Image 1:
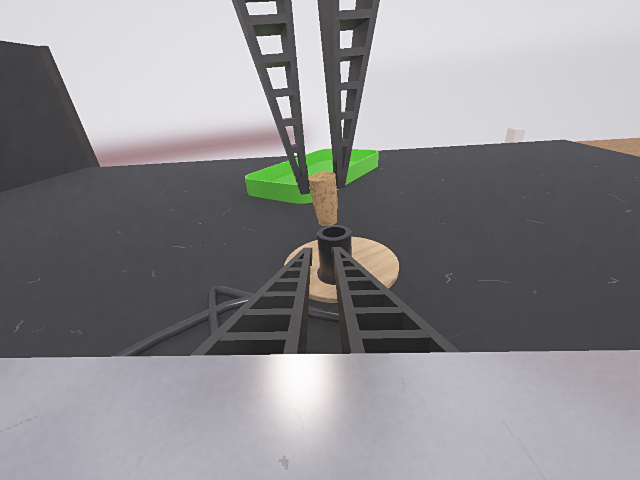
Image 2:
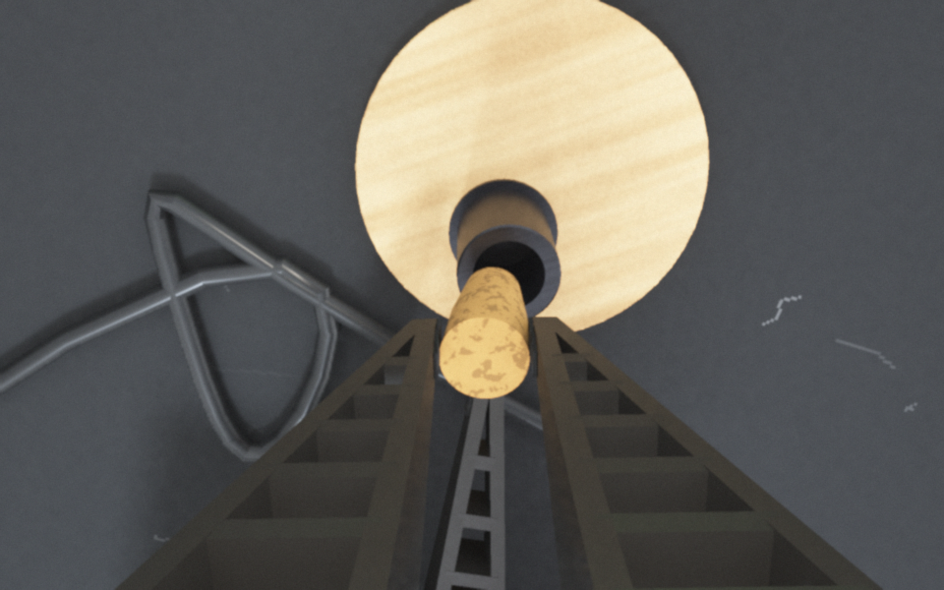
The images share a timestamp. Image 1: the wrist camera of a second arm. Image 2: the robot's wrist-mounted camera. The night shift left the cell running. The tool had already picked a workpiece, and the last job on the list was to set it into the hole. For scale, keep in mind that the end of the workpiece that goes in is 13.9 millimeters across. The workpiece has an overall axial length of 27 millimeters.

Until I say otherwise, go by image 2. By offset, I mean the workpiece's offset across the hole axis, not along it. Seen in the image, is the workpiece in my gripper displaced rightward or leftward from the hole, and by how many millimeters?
Leftward, 3.6 mm

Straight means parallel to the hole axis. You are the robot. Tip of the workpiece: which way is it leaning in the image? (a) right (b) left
a

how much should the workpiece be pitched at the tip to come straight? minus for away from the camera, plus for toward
-2°

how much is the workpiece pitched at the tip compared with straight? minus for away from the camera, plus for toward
+2°
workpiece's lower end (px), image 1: [328, 221]
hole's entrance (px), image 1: [334, 231]
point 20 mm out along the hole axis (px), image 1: [332, 200]
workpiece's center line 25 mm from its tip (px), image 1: [322, 180]
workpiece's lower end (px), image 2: [492, 293]
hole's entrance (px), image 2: [508, 275]
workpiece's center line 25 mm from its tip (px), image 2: [484, 352]
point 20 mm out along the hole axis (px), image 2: [514, 313]
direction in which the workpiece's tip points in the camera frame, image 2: [0.07, -0.39, 0.92]
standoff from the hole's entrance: 7.7 mm
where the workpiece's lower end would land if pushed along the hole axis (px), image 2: [491, 280]
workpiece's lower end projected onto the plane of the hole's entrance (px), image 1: [328, 233]
